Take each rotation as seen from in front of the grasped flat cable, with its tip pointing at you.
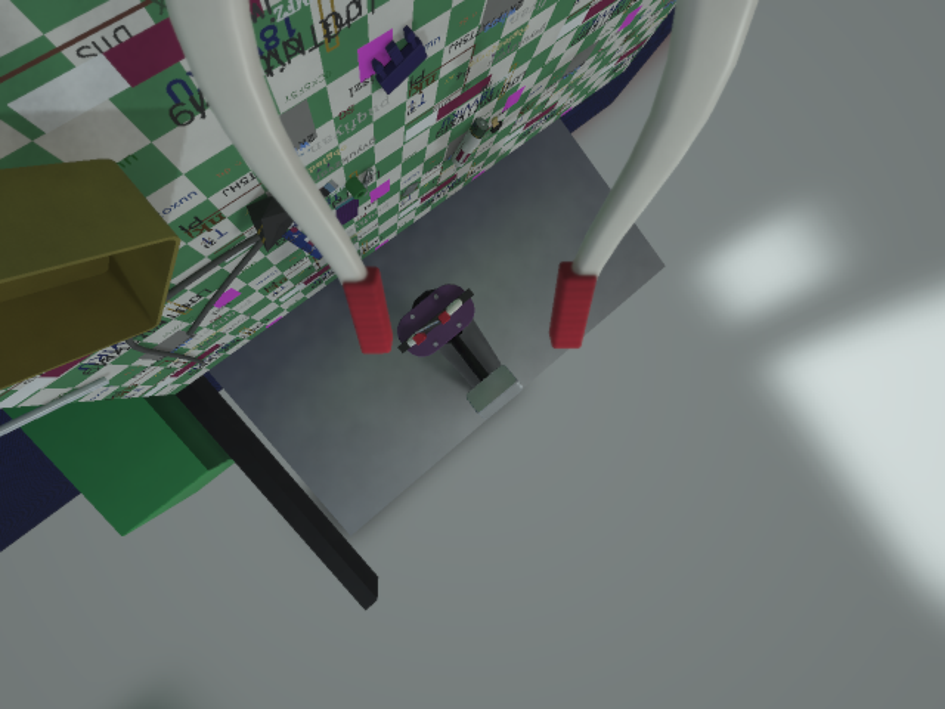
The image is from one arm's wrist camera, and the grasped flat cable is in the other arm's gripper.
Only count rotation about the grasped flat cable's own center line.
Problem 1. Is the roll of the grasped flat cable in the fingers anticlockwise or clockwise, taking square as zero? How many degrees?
10.8° clockwise
